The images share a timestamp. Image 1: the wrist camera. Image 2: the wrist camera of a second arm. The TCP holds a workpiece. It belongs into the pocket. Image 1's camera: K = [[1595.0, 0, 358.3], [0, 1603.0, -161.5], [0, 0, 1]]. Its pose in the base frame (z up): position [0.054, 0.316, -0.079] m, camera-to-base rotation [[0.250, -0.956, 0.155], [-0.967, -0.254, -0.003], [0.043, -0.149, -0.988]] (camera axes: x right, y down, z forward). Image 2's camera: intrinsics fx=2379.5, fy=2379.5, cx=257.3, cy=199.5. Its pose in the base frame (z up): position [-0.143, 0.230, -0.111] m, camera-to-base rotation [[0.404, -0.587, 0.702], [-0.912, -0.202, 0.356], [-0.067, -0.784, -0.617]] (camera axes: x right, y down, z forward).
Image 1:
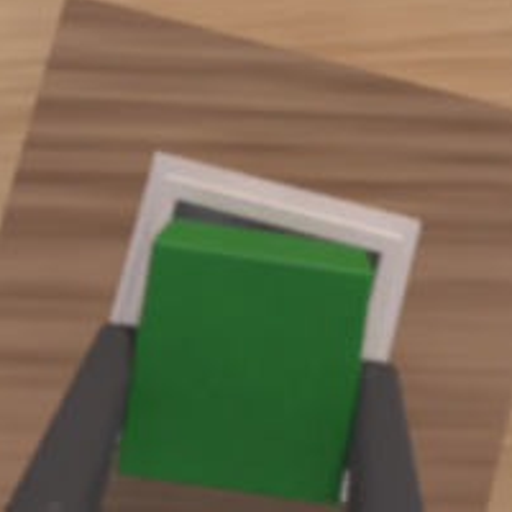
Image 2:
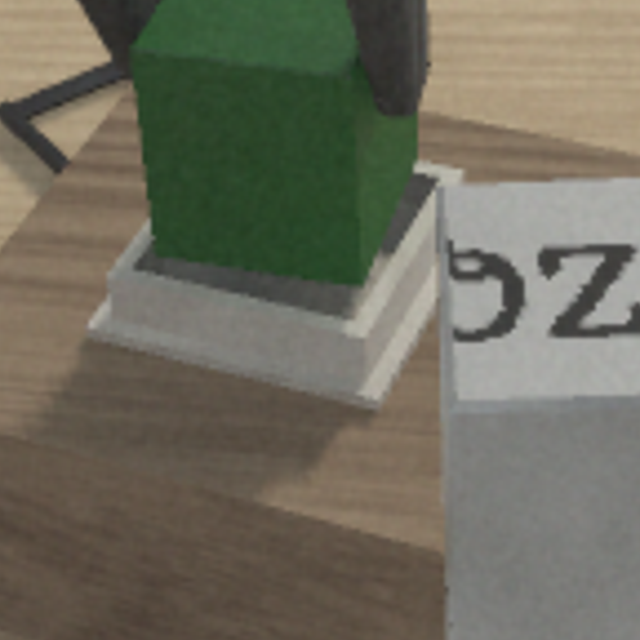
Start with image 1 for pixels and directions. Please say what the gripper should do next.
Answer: Turn the workpiece 6° clockwise, as seen from its back end. Then push it straight in.
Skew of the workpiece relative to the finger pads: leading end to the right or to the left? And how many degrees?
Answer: 0°
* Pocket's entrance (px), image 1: (251,333)
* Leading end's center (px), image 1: (252,331)
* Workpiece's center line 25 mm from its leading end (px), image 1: (245,372)
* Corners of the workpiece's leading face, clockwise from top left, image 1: (171,217), (362,245), (334,446), (139,418)
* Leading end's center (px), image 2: (289,207)
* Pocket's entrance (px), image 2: (288,222)
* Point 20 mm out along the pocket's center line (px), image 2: (276,60)
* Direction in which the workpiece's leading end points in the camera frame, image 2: [0.07, 0.78, 0.62]
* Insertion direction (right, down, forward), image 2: [0.07, 0.78, 0.62]
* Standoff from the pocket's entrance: 2 mm
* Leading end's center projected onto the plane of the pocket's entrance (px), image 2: (290,219)
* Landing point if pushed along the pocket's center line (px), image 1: (252,328)
